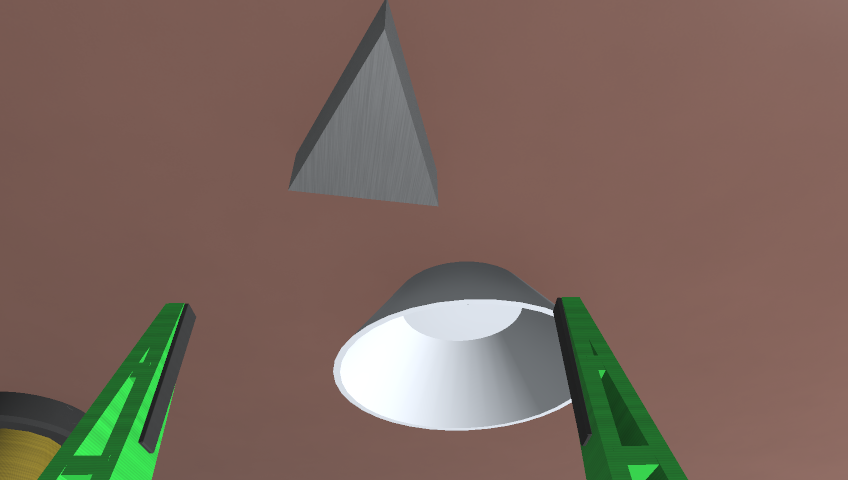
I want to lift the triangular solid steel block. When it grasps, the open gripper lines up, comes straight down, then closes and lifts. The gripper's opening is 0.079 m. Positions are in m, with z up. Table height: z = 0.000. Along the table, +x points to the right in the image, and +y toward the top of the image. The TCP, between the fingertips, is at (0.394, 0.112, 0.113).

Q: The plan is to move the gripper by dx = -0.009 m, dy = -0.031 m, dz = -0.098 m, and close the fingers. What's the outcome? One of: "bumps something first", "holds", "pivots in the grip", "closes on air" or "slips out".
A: holds
